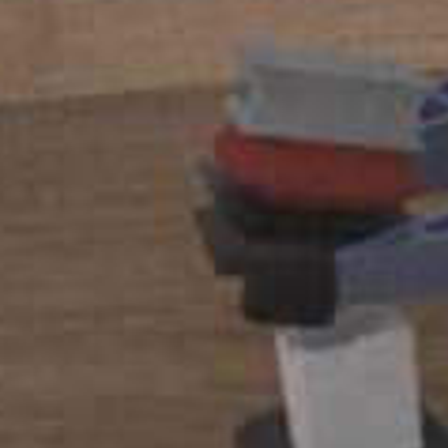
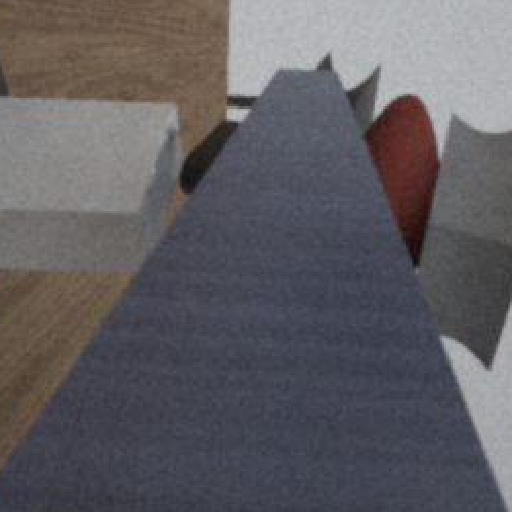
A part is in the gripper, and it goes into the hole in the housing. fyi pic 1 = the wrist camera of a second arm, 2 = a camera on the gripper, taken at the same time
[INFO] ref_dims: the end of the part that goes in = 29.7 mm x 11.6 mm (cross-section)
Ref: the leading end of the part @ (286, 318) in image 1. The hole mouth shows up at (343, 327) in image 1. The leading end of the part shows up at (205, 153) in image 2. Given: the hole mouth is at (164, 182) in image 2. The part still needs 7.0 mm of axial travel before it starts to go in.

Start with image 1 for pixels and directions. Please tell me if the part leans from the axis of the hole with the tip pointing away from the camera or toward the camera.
Toward
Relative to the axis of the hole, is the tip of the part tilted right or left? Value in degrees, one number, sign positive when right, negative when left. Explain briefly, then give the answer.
Tip at (286, 318)
50 mm back along its center line: (315, 159)
If it were straight, that would be at (264, 165)
The difference has a component of 50.8 px right
At about 3.58 px/mm, that's 50.8 / 3.58 = 14.2 mm
Its back end leans asin(14.2 / 50) = 16° that way, so its tip points left
Answer: -16
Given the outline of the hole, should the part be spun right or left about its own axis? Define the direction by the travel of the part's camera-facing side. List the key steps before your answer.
Across its tip, its midline runs from (241, 316) to (330, 319)
Matched to the hole, that would run from (244, 319) to (327, 315)
So it's rolled about 10° left
Answer: Right
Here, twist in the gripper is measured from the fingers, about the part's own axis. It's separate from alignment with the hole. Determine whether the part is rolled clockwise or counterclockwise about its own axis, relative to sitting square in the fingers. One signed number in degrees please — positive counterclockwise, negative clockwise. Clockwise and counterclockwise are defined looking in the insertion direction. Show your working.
Across its tip, its midline runs from (241, 316) to (330, 319)
Square in the fingers, that would run from (244, 319) to (327, 315)
So it's rolled about 10° clockwise
Answer: -10
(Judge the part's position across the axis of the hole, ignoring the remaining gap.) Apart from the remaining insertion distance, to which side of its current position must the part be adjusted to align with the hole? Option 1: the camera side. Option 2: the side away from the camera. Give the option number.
2
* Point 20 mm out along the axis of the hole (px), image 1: (336, 271)
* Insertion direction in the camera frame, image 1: [0.07, 0.90, 0.43]
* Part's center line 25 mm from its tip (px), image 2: (293, 177)
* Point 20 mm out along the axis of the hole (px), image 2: (247, 185)
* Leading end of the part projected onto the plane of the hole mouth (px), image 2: (179, 152)
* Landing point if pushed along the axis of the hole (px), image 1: (289, 337)
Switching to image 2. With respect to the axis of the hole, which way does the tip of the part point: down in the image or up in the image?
Up
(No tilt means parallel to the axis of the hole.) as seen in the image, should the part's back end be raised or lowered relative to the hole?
it should be raised.
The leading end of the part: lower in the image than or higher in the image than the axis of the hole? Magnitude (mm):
7.6 mm higher
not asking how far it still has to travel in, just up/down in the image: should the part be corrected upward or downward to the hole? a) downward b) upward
a
